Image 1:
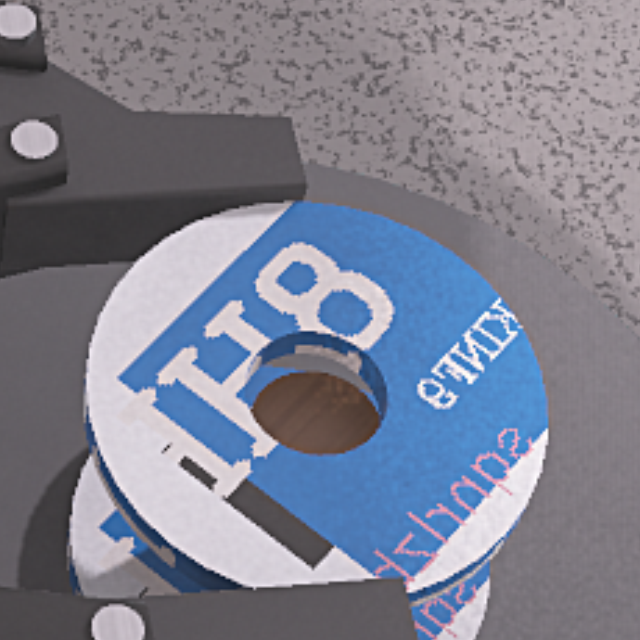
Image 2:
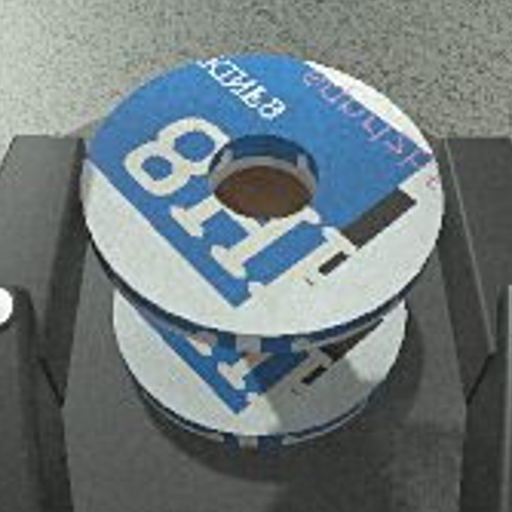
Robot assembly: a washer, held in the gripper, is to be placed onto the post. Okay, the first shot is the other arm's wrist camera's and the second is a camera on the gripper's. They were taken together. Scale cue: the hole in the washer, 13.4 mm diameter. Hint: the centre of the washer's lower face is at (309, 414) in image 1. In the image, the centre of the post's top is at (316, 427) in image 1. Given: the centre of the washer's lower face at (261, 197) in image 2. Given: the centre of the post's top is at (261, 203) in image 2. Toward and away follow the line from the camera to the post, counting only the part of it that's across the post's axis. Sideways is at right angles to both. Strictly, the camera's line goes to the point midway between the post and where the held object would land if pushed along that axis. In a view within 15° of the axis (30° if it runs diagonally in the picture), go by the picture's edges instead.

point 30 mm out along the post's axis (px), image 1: (374, 245)
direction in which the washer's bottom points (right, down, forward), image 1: [0.00, 0.55, 0.84]
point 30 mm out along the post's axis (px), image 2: (266, 8)
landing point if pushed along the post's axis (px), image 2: (261, 210)
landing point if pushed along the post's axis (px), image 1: (305, 427)

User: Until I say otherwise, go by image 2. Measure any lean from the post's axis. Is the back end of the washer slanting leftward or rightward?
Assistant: It slants rightward.

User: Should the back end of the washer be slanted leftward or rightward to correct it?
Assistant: It should be slanted leftward.

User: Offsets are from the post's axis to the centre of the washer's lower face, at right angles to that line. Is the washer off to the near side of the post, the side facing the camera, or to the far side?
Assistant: near

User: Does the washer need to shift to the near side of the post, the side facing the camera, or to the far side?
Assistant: far

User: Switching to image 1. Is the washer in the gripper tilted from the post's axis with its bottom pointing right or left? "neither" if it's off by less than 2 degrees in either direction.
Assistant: neither
